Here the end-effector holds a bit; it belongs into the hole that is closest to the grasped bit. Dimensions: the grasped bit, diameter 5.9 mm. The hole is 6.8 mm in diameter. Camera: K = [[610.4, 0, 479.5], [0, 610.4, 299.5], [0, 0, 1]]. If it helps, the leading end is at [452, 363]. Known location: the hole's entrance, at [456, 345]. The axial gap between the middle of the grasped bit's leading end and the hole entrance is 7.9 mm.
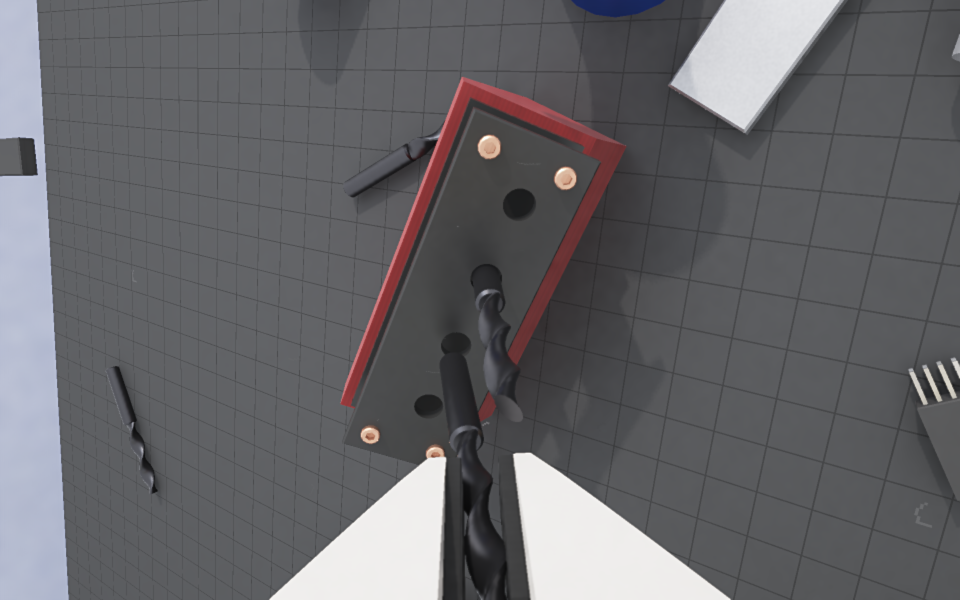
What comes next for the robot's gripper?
Swing the bit's tail end 4 degrees to the left and 3 degrees further from the camera, pivoting on its leading end. Shift the bit 0.9 mm to the right. Then slide it straight in.
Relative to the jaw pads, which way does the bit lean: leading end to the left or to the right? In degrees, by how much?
left, 6 degrees
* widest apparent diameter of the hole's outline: 30 px
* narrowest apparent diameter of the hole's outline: 26 px
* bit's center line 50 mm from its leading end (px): [483, 533]
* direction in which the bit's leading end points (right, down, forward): [-0.13, -0.37, 0.92]
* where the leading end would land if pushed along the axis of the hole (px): [452, 345]
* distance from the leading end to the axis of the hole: 0.9 mm
